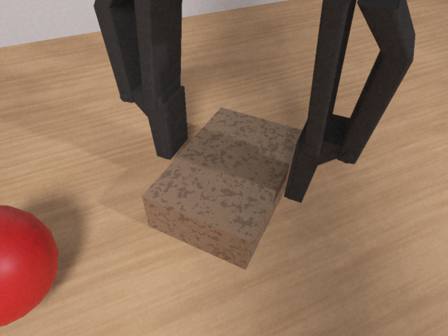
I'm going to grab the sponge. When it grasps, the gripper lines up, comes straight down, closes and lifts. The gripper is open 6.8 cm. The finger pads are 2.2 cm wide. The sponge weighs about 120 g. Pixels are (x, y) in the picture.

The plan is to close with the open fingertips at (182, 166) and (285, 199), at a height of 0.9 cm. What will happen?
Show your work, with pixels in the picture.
Way in: clear.
The fingers overlap it by 1.7 cm from their tips.
Width at the pads: 6.0 cm
Once gripped, the pads press on it head-on.
Weight: about 120 g
Center of mass: (231, 176), 0.1 cm horizontally from the middle of where it's gripped
The pads can hold that.
Answer: It's held firmly, and lifts cleanly.
